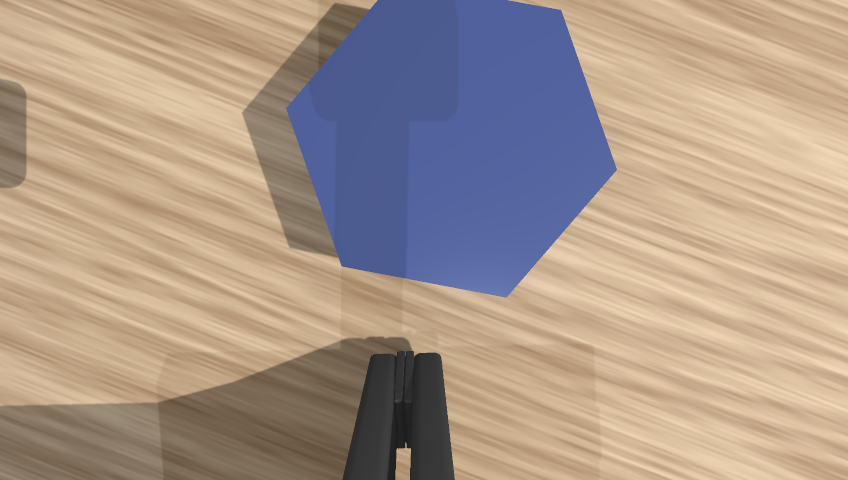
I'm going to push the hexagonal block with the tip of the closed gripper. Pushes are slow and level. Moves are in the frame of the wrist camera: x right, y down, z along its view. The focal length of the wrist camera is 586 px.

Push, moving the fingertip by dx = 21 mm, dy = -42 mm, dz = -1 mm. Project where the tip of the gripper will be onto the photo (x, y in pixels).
(498, 191)

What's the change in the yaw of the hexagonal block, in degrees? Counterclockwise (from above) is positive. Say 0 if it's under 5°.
25
